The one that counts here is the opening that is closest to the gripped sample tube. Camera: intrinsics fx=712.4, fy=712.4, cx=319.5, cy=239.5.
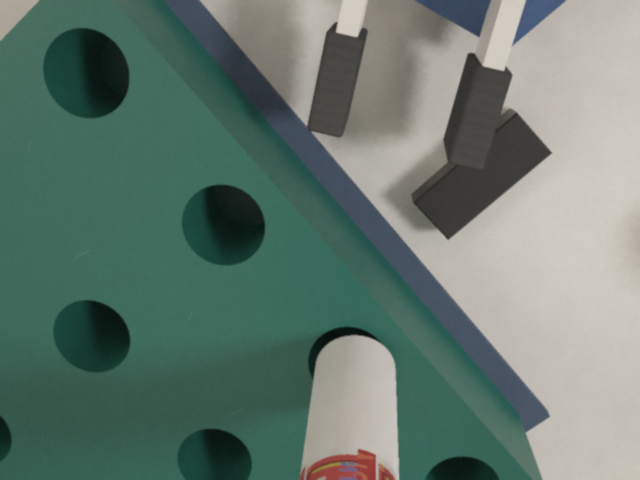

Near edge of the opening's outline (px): (350, 326)
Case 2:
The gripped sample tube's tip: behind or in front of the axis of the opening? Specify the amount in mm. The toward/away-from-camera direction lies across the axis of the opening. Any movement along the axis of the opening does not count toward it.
Behind, 0.1 mm
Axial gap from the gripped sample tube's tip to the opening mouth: 1.5 mm
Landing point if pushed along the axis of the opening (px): (355, 364)
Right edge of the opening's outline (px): (388, 367)
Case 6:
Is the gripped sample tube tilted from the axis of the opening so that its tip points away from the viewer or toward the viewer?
Toward
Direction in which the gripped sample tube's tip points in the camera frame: [0.08, -0.42, 0.90]
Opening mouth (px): (348, 363)
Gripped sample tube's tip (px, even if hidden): (355, 367)
